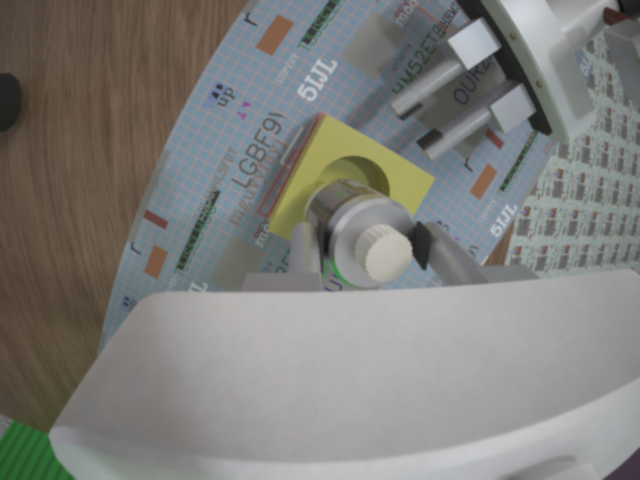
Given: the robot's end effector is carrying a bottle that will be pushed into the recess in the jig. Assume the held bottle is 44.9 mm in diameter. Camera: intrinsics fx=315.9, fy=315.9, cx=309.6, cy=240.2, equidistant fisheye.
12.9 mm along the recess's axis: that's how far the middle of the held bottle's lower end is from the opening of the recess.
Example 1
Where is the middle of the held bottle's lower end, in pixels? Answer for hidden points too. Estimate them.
x=339, y=215
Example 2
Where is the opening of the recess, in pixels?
x=352, y=194
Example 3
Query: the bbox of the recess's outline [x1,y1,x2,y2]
[313, 155, 389, 231]
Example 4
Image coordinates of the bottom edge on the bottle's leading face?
x=338, y=246
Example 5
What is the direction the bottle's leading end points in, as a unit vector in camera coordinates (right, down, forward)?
[-0.26, -0.36, 0.90]
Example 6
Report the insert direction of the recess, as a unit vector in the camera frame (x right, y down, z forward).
[-0.06, -0.36, 0.93]
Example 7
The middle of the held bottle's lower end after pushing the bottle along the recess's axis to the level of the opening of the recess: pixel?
x=336, y=209
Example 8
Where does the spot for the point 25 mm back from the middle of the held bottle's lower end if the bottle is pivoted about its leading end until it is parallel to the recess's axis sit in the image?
x=346, y=228
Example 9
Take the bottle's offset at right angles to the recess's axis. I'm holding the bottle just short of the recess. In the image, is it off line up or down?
down
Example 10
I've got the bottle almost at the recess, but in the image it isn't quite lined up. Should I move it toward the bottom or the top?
top
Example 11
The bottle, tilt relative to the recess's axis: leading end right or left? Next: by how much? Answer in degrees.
11.3° left
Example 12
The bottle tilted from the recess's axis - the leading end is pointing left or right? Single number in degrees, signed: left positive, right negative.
11.3
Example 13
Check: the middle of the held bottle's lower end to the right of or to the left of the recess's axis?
Left
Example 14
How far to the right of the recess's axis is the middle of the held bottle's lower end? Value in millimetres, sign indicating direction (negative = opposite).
-10.1
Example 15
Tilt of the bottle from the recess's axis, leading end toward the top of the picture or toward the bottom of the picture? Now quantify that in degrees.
0.9° up
